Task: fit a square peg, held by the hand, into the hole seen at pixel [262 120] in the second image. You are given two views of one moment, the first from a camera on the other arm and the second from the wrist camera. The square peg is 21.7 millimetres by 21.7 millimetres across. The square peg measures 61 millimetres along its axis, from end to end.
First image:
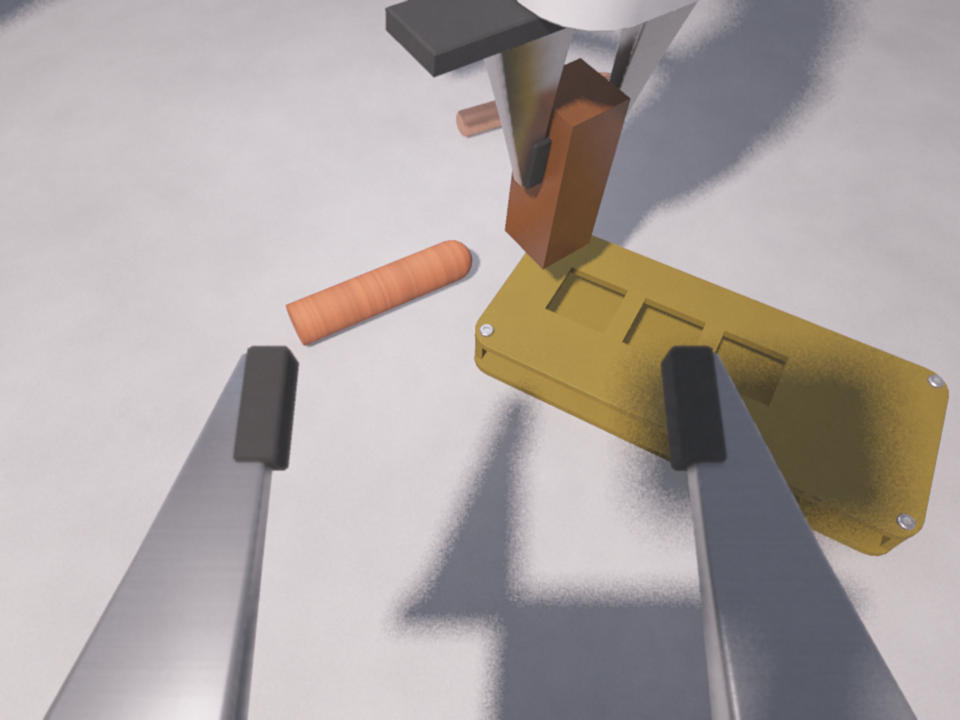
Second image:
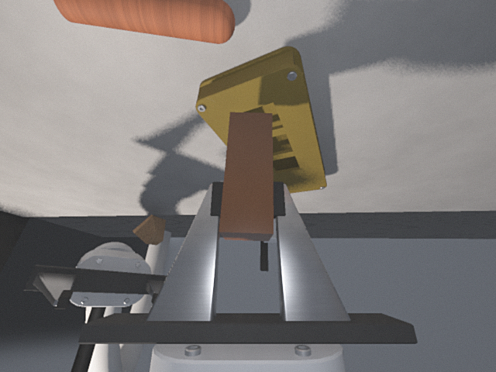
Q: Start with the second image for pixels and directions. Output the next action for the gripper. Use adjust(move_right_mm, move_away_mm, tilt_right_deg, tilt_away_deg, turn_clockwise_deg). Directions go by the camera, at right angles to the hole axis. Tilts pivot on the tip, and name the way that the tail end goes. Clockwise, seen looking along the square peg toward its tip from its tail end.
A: adjust(6.8, 18.4, 0, -3, -24)
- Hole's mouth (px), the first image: [587, 299]
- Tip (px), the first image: [546, 236]
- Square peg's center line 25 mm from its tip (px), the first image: [557, 185]
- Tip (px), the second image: [250, 126]
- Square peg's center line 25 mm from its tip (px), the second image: [249, 165]
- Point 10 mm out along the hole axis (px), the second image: [261, 131]
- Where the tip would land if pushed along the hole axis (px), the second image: [252, 98]
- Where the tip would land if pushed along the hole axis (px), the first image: [541, 278]
